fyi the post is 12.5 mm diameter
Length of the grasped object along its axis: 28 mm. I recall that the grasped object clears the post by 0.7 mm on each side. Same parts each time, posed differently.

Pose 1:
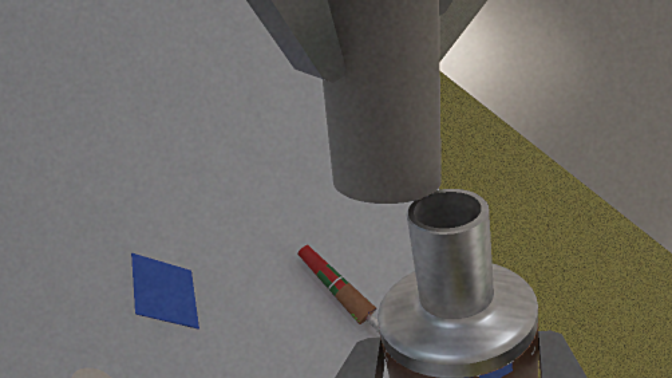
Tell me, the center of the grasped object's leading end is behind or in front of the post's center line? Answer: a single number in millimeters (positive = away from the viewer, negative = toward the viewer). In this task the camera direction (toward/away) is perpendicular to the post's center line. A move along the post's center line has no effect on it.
7.3
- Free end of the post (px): x=447, y=209
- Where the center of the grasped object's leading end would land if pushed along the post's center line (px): x=389, y=190

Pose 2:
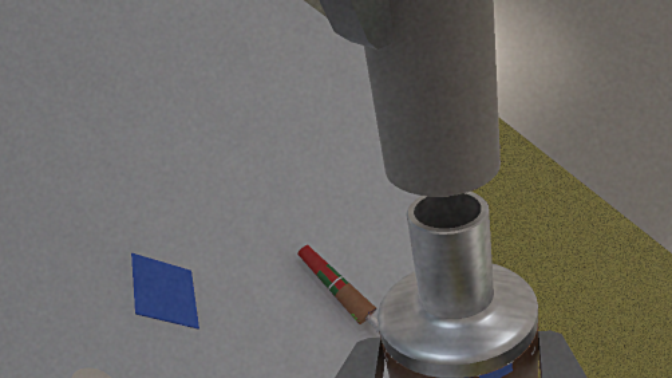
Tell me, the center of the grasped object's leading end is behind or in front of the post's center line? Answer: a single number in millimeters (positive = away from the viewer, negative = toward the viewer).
0.0
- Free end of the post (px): x=447, y=209
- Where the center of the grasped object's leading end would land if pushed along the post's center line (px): x=447, y=209

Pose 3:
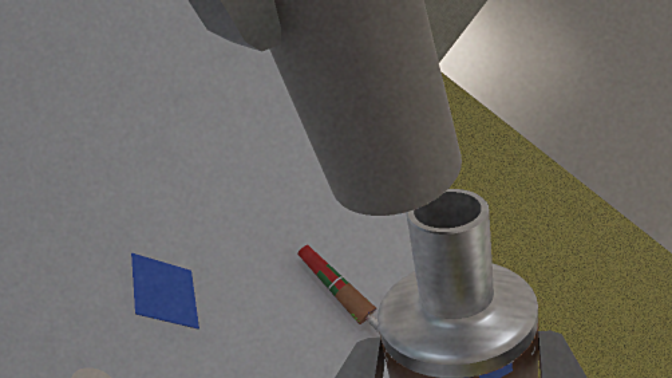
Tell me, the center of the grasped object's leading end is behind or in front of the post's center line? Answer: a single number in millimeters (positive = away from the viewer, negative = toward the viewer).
-11.7
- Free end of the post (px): x=447, y=209
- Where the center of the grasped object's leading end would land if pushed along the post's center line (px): x=410, y=259

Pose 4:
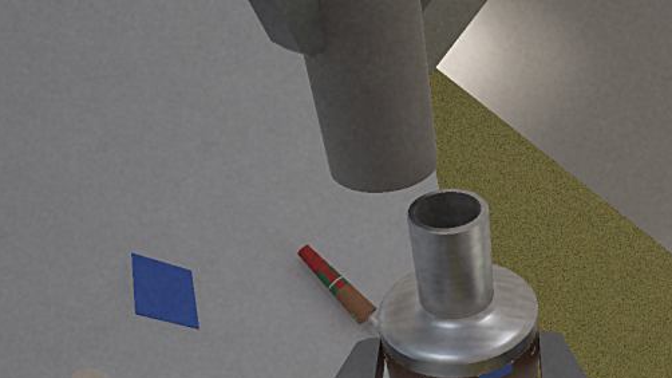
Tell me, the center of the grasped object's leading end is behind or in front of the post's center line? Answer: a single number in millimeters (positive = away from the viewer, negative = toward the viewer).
8.3
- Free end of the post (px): x=447, y=209
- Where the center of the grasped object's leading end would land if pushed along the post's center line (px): x=388, y=187

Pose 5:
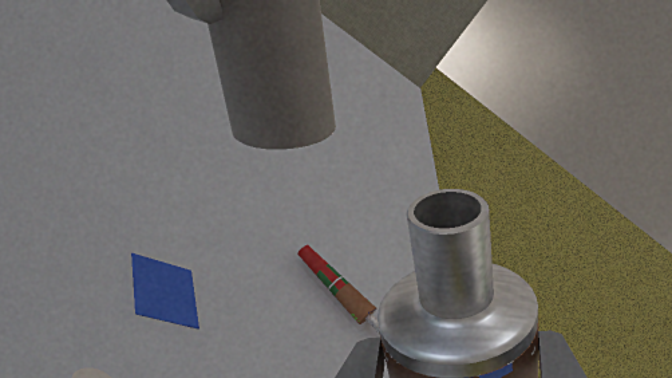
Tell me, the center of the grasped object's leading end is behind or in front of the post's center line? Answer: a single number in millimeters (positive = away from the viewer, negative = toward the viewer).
25.1
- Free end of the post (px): x=447, y=209
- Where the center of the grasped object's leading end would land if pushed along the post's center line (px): x=291, y=153

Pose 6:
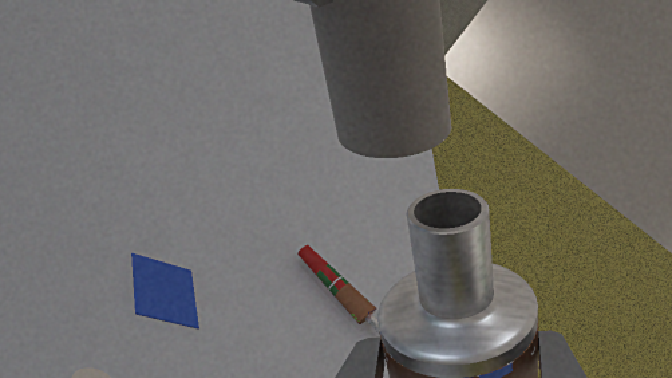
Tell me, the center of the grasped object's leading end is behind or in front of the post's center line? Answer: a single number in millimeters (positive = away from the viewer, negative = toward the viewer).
6.1
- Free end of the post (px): x=447, y=209
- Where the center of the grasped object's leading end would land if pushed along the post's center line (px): x=404, y=192

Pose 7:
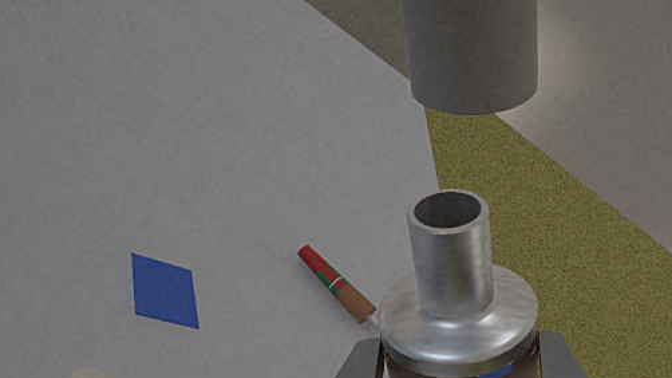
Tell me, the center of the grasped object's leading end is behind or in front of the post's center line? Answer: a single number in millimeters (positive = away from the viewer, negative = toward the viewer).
-1.7
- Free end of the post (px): x=447, y=209
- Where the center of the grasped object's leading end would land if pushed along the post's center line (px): x=483, y=213

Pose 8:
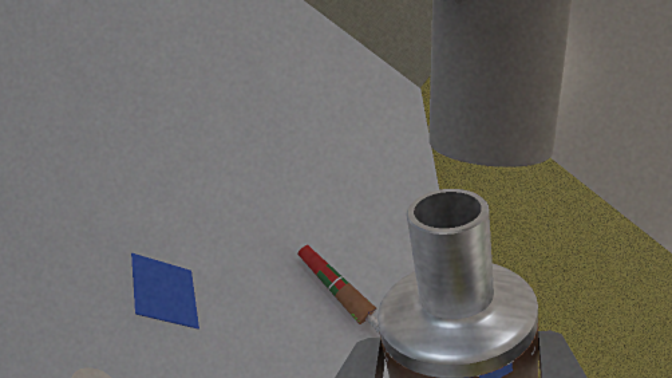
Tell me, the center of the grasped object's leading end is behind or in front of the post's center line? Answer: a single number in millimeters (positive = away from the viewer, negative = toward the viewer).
-5.9
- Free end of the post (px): x=447, y=209
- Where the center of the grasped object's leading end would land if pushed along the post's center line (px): x=495, y=228
